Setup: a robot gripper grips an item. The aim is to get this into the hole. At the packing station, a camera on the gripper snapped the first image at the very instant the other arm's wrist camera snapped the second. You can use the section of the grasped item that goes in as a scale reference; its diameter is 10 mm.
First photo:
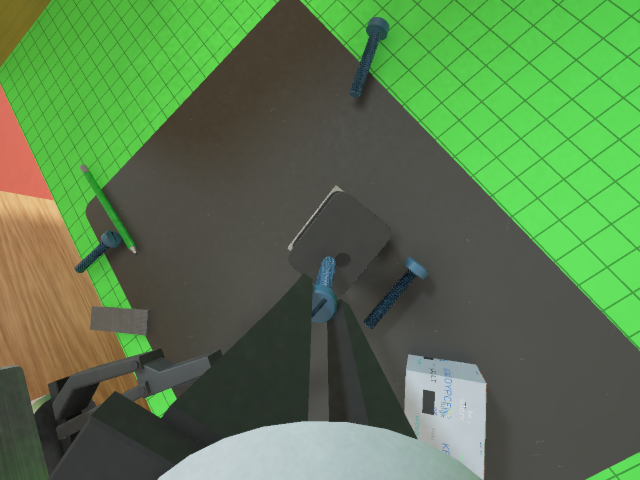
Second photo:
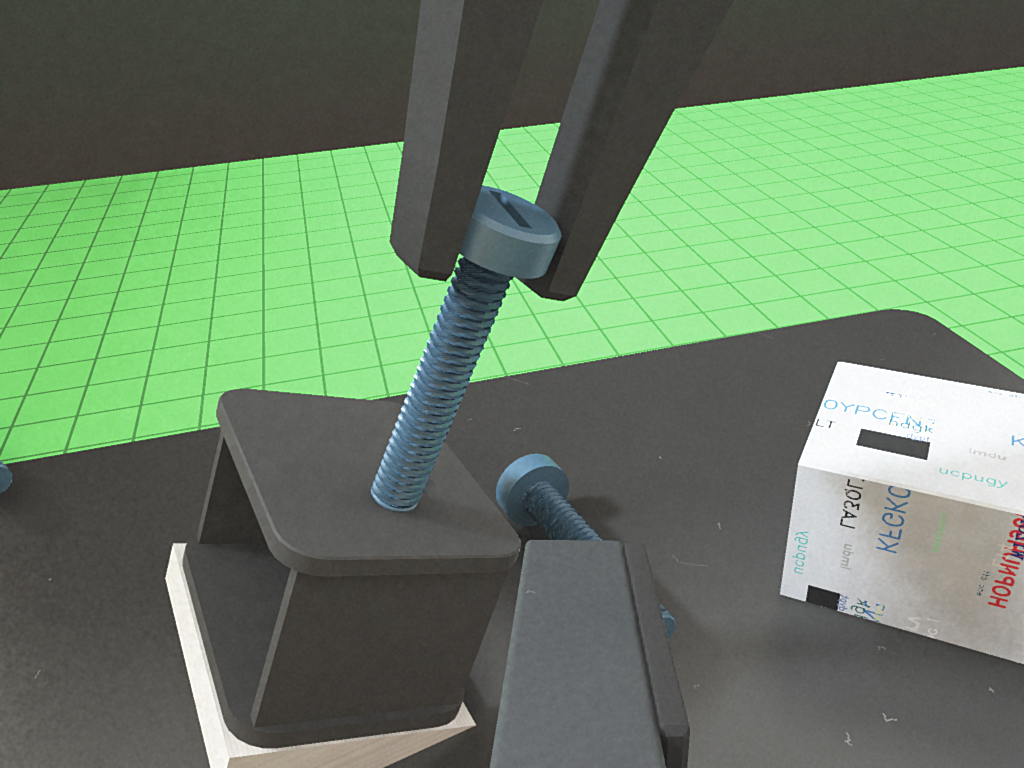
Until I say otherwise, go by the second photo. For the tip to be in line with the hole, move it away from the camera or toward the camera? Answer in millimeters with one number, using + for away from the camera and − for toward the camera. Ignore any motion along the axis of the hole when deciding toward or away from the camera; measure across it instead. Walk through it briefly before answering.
The second photo: tip at [394, 496], hole at [410, 482]
The first photo: tip at [329, 262], hole at [342, 260]
Let g be the gap along the axis, d the offset away from the second photo's camera, and s the offset to the right in the second photo
s ≈ -2.2 mm
In the second photo it looks -3.6 mm out along the axis: 0.89 g + 0.46 d = -3.6
In the first photo it looks -9.8 mm across the axis (right is positive): 1.0 d + 0.07 s = -9.8
Solving: g = 0.9 mm, d = -9.6 mm
Answer: 9.6
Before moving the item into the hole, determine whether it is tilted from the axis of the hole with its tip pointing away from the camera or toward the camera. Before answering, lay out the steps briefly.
If it were straight, the item would be seen about 62° from end-on
It's seen about 52° from end-on
Its back end leans 62 - 52 = 10° toward the camera, so its tip points away from the camera
Answer: Away
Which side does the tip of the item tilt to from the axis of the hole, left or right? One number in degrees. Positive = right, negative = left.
-4
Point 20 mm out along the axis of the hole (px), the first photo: [345, 267]
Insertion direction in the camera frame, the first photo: [-0.01, -0.18, 0.98]
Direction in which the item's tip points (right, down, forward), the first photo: [0.12, -0.29, 0.95]
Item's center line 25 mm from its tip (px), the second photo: [435, 395]
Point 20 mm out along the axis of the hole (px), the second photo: [437, 396]
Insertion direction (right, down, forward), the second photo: [-0.31, 0.89, 0.33]
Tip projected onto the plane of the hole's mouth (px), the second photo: [393, 500]
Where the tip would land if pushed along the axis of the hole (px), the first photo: [328, 262]
